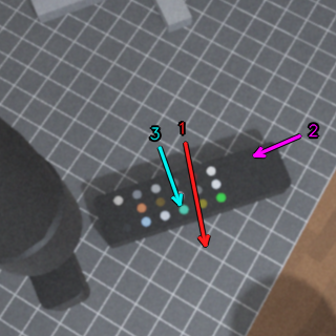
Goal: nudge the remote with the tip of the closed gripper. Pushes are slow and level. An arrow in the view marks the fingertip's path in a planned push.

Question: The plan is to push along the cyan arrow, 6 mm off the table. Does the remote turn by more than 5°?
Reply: Yes
